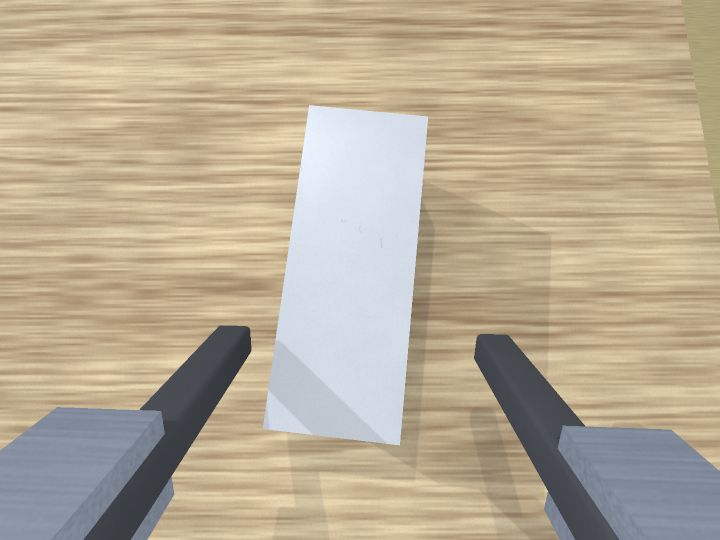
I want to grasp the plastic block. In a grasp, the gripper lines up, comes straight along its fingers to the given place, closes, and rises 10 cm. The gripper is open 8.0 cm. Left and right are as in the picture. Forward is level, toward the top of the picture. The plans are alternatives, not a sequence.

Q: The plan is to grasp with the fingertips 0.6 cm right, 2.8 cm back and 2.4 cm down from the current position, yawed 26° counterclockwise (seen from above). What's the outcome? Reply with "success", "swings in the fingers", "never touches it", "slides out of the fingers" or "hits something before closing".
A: slides out of the fingers

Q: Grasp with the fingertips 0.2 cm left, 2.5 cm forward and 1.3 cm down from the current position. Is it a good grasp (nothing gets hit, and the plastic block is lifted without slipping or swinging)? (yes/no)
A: yes

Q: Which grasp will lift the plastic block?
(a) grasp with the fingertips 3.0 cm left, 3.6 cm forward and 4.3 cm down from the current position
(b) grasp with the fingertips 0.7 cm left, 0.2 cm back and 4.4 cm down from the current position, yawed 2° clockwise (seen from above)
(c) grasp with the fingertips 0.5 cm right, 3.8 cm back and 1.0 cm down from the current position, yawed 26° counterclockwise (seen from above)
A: (b)

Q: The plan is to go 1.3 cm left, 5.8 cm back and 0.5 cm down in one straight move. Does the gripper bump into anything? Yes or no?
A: No

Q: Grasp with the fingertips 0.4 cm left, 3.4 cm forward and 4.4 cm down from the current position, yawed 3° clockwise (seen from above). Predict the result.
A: It's held firmly, and lifts cleanly.

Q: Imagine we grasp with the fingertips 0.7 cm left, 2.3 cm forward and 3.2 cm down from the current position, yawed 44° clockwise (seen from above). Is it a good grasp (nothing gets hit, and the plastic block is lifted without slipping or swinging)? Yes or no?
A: No
